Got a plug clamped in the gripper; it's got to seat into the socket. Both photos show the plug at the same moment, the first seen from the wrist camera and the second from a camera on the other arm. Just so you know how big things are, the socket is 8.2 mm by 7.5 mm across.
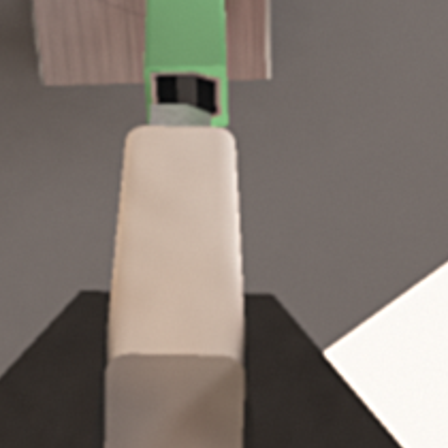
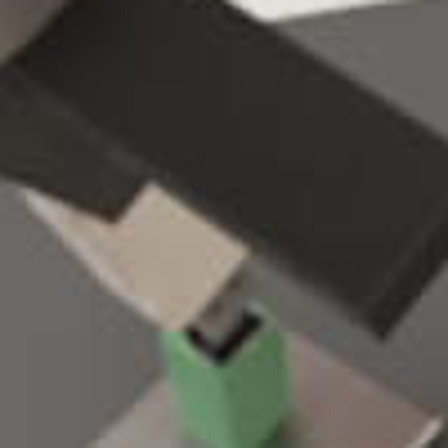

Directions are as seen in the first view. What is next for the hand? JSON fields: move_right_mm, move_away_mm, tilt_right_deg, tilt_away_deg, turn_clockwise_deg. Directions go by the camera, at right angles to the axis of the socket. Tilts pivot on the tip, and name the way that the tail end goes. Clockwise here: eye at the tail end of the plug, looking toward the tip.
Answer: {"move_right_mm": 0.7, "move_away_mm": 0.4, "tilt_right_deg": 1, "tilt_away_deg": 19, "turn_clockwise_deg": -3}
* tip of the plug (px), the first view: (180, 133)
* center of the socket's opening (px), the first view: (186, 97)
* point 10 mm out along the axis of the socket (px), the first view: (186, 158)
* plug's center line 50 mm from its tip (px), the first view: (174, 400)
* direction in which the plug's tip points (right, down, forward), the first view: [-0.01, -0.29, 0.96]
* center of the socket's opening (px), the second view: (220, 329)
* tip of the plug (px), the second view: (217, 299)
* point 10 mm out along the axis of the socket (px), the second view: (212, 274)
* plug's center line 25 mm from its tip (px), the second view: (141, 209)
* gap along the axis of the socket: 6.5 mm
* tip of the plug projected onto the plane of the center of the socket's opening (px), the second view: (223, 334)
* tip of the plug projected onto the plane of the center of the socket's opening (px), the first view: (180, 95)
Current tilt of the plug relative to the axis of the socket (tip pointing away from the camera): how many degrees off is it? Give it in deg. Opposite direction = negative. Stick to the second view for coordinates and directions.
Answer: 13
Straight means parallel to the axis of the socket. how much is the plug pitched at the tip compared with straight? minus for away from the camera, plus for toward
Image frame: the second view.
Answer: -13°
